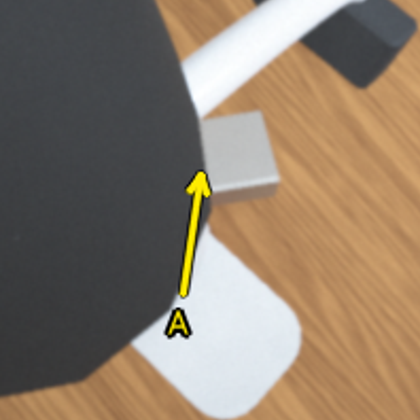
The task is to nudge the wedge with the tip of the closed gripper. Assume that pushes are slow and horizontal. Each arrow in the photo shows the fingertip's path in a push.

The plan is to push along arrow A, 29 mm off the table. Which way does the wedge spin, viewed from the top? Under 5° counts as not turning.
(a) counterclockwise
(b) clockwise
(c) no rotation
b
